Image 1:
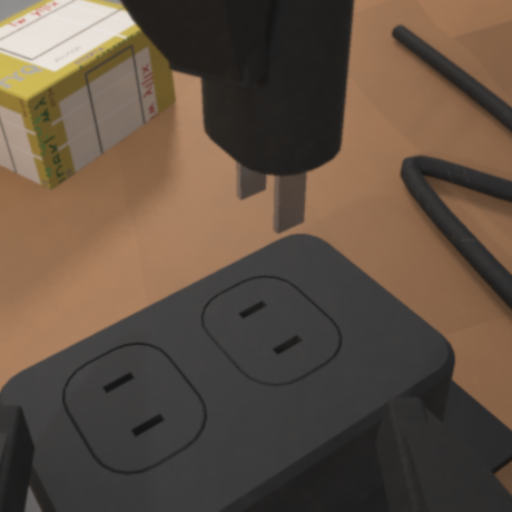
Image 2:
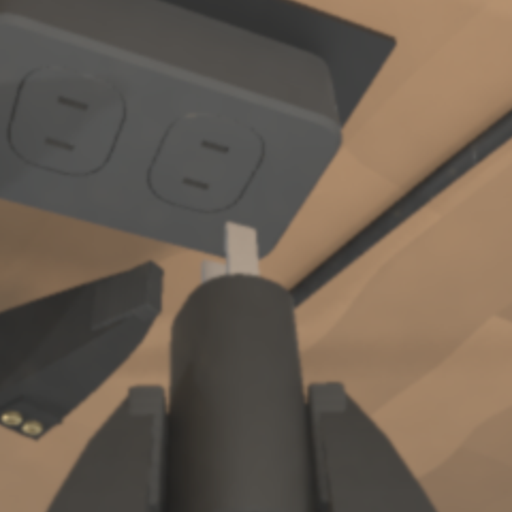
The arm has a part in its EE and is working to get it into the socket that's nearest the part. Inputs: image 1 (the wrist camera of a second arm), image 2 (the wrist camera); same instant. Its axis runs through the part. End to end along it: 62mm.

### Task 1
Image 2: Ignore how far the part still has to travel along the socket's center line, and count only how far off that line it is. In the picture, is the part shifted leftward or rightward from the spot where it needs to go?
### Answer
It's shifted rightward.
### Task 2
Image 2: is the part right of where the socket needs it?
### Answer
yes
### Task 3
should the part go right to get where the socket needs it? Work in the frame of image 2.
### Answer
no
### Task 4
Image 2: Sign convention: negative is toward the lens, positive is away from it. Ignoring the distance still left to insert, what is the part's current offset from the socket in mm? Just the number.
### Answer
-2
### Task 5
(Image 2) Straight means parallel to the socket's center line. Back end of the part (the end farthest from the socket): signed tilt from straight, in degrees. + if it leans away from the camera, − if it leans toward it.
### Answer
2°
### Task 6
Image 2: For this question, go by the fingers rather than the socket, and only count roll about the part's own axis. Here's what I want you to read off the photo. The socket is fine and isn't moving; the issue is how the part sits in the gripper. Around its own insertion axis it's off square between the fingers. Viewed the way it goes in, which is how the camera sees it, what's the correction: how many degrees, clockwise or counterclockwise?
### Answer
24 degrees counterclockwise
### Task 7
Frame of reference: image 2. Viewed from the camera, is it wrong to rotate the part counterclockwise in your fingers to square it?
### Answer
No
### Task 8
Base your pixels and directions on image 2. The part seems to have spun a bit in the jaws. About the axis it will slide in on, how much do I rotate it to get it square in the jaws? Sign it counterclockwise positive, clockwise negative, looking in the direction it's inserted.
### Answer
24°
